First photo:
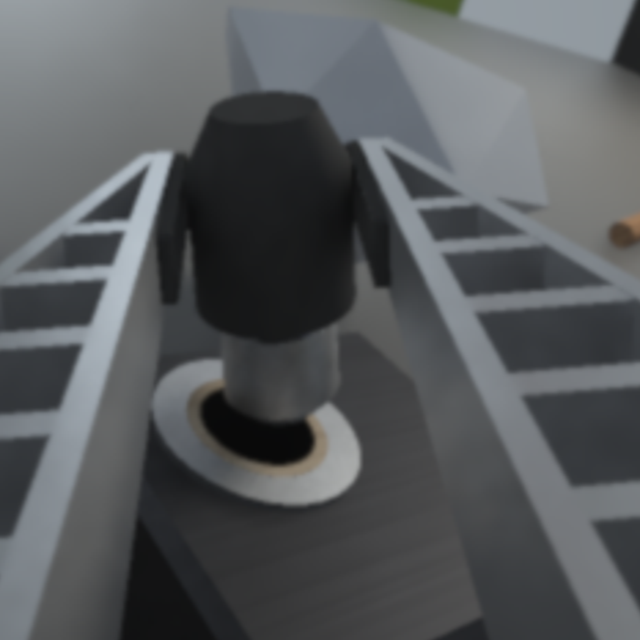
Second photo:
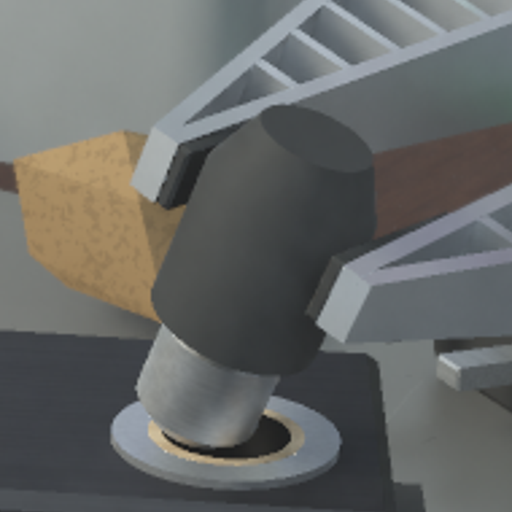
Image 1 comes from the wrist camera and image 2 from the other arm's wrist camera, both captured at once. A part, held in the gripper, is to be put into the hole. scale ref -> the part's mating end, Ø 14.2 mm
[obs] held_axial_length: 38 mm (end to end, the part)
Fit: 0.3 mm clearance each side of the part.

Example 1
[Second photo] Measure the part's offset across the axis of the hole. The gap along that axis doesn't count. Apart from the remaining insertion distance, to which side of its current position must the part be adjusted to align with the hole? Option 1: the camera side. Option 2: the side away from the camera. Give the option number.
2
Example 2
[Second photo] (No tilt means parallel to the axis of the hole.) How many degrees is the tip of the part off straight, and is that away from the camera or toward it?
11°, away from the camera
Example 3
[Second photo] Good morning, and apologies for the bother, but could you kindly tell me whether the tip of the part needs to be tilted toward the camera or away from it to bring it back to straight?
Toward
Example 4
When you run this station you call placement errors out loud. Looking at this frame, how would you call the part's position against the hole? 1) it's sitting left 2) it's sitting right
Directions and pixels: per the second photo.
1
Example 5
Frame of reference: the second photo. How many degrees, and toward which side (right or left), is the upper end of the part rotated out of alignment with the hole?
18° to the right
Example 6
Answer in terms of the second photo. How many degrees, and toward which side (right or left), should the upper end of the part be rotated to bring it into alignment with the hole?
18° to the left
